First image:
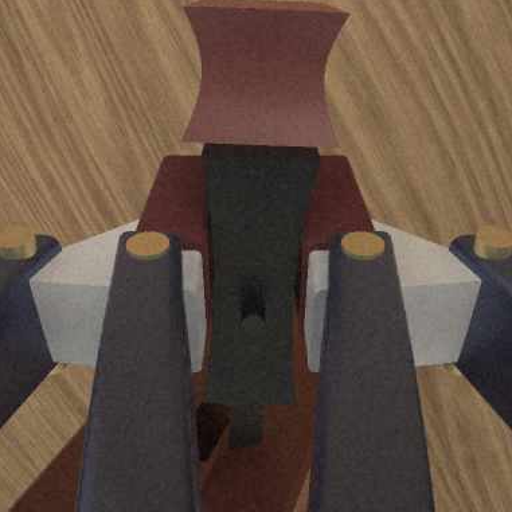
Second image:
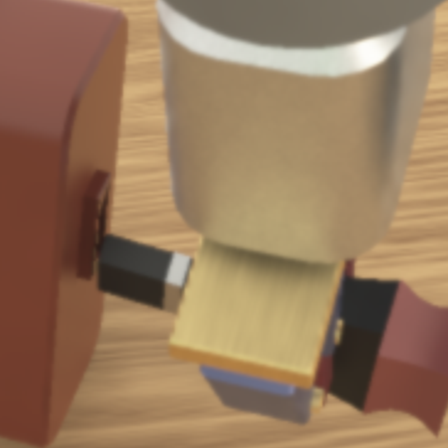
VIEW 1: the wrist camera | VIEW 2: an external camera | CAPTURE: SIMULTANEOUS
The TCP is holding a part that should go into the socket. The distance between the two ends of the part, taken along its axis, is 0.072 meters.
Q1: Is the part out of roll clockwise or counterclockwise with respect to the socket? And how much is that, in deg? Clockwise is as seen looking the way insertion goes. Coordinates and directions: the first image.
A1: 20° counterclockwise
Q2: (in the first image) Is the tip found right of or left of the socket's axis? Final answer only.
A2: right
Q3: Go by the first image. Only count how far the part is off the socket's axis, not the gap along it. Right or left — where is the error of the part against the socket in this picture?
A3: Right
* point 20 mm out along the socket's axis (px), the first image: (198, 355)
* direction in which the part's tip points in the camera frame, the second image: [-0.91, -0.27, 0.31]
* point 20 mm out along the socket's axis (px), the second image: (198, 250)
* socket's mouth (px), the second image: (101, 227)
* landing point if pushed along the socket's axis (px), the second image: (91, 262)
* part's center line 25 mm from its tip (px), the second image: (221, 300)
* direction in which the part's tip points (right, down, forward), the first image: [-0.04, 0.96, 0.27]
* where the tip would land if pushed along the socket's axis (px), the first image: (245, 425)
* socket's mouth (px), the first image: (203, 430)
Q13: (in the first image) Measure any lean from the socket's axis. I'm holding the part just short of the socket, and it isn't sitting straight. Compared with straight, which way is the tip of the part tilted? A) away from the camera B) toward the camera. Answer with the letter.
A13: B
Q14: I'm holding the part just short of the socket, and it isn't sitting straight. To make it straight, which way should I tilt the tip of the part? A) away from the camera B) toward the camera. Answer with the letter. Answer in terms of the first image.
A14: A
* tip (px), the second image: (101, 264)
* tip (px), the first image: (245, 418)
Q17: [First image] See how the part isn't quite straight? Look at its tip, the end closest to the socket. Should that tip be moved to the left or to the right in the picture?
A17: Right
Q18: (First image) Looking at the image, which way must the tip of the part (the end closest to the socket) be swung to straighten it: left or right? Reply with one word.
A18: right
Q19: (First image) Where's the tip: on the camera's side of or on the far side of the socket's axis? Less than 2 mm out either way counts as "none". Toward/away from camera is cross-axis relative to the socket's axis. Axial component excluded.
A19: none
